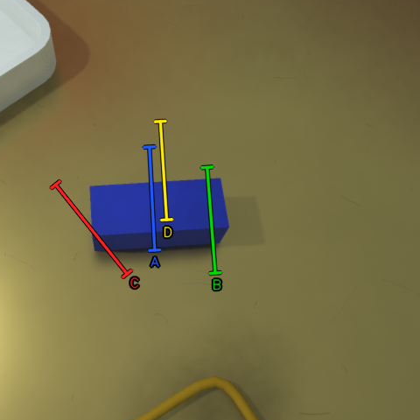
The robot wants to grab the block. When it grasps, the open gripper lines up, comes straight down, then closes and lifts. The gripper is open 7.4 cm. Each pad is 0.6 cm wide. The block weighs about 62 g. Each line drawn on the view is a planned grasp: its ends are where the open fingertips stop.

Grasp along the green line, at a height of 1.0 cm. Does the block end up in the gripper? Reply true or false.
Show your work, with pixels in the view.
Open fingertips: [215, 272] and [207, 167]
Way in: clear.
The fingers overlap it by 1.5 cm from their tips.
Width at the pads: 3.3 cm
Once gripped, the pads press on it head-on.
Weight: about 62 g
Center of mass: [156, 215], 3.5 cm horizontally from the middle of where it's gripped
The pads can hold that.
Answer: true
